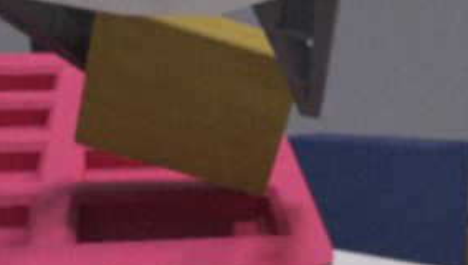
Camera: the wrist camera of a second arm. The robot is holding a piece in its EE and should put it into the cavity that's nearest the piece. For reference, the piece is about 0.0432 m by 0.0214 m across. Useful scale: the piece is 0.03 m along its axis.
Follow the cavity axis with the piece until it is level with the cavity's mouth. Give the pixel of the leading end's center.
(176, 192)

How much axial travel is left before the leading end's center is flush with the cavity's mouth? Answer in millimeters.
8.9 mm

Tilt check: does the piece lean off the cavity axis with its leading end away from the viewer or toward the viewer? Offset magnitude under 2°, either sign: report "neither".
neither

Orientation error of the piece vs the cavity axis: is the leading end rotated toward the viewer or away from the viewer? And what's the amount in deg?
Toward, 1°

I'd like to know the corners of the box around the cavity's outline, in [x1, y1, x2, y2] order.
[74, 188, 283, 240]

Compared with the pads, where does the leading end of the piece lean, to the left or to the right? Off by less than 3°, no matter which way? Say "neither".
Left

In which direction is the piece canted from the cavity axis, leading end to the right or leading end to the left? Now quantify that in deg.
Left, 15°

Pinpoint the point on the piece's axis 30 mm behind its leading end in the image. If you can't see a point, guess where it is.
(206, 22)

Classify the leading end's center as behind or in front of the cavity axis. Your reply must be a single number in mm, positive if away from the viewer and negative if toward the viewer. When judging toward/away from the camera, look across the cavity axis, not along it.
11.3

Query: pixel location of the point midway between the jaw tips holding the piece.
(201, 85)

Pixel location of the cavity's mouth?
(177, 212)

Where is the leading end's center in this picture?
(174, 156)

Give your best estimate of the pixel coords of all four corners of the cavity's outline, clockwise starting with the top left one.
(78, 195), (269, 188), (283, 231), (74, 240)

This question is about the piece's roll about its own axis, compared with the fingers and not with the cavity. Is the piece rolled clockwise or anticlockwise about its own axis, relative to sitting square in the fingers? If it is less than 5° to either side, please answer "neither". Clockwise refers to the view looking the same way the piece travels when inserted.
Anticlockwise

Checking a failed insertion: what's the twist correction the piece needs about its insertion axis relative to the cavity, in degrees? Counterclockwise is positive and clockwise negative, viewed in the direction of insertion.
9°

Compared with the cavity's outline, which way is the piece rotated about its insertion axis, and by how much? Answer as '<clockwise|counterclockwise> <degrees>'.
clockwise 9
